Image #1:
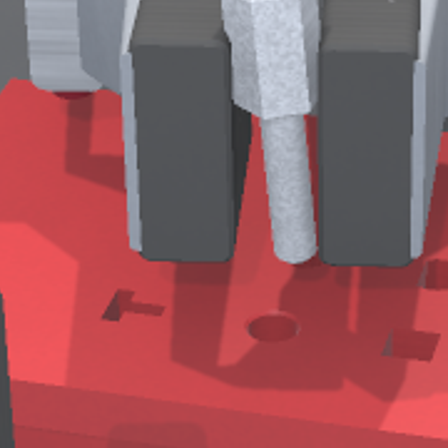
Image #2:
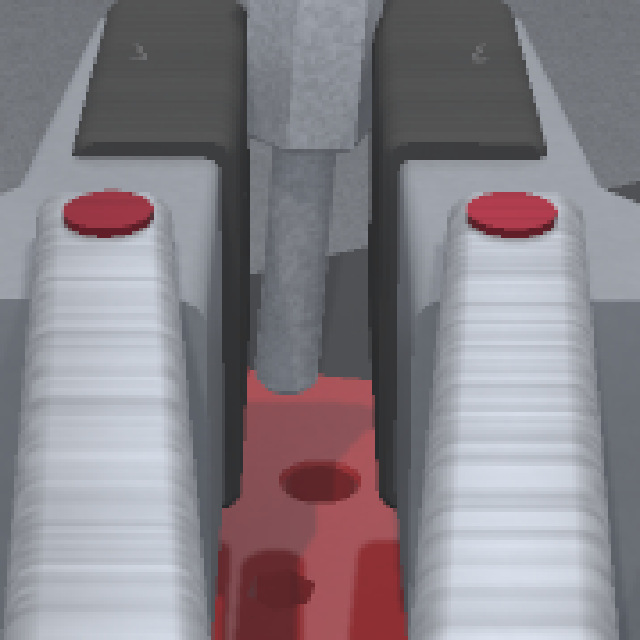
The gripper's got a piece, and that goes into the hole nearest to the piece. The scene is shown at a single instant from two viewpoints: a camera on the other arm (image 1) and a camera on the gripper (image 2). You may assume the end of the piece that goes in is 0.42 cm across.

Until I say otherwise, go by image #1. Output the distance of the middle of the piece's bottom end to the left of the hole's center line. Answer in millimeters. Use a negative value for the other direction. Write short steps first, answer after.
Tip at (296, 255), hole at (272, 325)
Gap along the axis ≈ 8.0 mm
Pushed straight in, it lands at (296, 321)
Its miss has a component of 24.1 px to the right
Scale that way ≈ 9.91 px/mm
Offset = 24.1 / 9.91 = 2.4 mm
Answer: -2.4
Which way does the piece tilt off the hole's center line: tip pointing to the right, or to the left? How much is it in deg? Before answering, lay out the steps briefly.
Tip at (296, 255)
20 mm back along its center line: (278, 83)
If it were straight, that would be at (294, 79)
The difference has a component of 16.4 px to the left
At about 10.54 px/mm, that's 16.4 / 10.54 = 1.6 mm
Its upper end leans asin(1.6 / 20) = 5° that way, so its tip points to the right
Answer: right, 5°
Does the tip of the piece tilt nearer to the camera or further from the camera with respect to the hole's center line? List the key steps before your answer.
Tip at (296, 255)
20 mm back along its center line: (278, 83)
If it were straight, that would be at (294, 79)
The difference has a component of 3.7 px nearer to the camera
At about 5.02 px/mm, that's 3.7 / 5.02 = 0.7 mm
Its upper end leans asin(0.7 / 20) = 2° that way, so its tip points further from the camera
Answer: further
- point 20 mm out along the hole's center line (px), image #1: (270, 155)
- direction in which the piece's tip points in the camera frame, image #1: [0.03, 0.83, 0.56]
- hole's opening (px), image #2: (320, 481)
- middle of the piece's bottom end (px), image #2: (285, 385)
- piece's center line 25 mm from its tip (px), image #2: (313, 37)
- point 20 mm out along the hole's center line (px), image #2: (320, 219)
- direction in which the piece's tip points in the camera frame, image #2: [-0.07, 0.96, 0.27]
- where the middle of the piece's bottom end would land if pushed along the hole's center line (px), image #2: (285, 488)
